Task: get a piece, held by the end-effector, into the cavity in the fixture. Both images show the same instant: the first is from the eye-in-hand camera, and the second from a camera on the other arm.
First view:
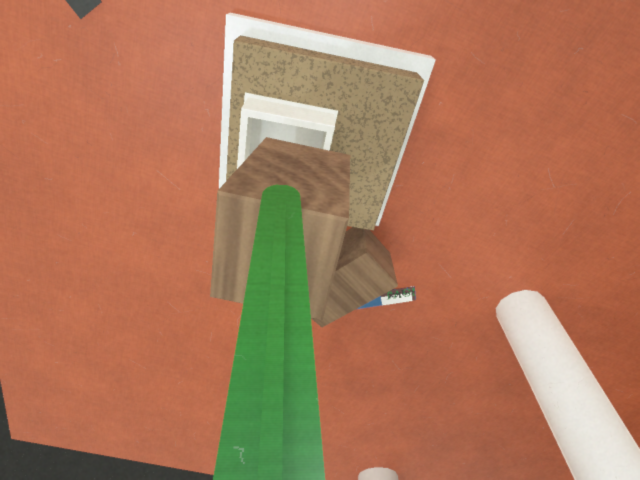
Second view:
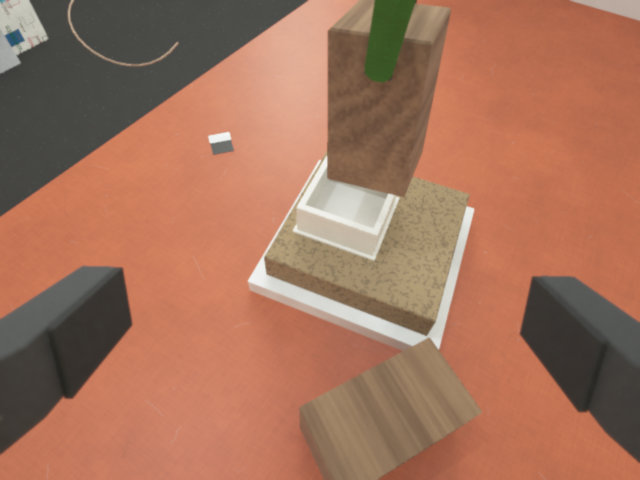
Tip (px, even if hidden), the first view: [301, 185]
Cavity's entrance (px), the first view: [282, 161]
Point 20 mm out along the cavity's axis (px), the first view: [279, 175]
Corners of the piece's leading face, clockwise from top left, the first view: [268, 138], [348, 155], [331, 227], [258, 212]
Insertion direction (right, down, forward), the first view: [0.02, -0.58, 0.81]
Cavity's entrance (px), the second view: [351, 191]
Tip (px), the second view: [376, 166]
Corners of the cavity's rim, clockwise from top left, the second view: [331, 158], [394, 178], [373, 228], [304, 204]
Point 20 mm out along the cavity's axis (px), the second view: [354, 169]
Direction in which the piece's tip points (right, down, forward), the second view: [0.01, 0.69, 0.72]
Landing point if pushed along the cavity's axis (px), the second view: [370, 197]
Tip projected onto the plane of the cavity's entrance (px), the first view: [303, 164]
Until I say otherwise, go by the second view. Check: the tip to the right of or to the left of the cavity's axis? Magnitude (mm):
Right, 12.5 mm
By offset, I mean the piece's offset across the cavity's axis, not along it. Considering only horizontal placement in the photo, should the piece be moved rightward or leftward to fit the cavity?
It should be moved leftward.
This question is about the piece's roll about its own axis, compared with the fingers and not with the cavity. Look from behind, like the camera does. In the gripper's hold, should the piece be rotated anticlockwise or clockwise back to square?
It should be rotated anticlockwise by 4 degrees.
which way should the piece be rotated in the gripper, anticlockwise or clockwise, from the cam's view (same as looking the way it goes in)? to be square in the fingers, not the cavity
anticlockwise
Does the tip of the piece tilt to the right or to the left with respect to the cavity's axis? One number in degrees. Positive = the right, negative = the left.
4
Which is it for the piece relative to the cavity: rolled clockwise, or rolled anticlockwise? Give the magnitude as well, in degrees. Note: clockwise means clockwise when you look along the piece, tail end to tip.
0°
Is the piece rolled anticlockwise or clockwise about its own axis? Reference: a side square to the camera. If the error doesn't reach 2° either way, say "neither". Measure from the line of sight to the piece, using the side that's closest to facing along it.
Clockwise
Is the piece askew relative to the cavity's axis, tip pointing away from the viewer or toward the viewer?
Toward
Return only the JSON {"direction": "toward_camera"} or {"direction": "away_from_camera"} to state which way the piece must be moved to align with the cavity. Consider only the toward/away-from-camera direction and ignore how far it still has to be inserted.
{"direction": "away_from_camera"}
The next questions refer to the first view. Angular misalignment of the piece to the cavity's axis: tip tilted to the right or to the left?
Right
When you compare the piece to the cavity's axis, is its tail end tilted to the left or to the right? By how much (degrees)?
Left, 5°
